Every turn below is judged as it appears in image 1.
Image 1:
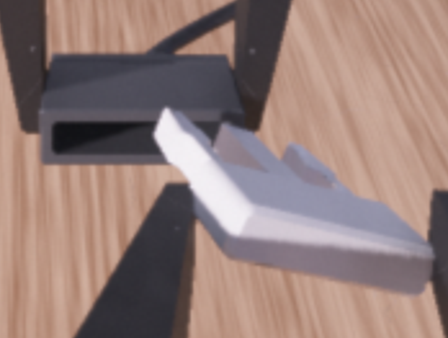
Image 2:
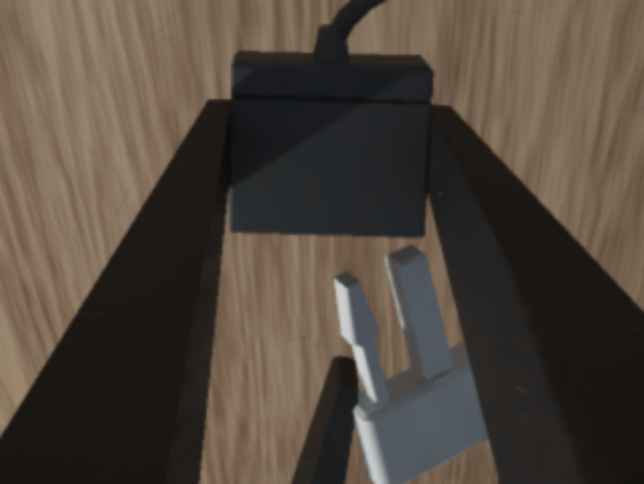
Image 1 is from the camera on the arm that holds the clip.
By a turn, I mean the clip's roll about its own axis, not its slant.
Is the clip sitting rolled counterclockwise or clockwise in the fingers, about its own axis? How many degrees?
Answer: Clockwise, 23°

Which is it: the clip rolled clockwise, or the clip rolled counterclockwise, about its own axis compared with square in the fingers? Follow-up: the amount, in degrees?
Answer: Clockwise, 23°
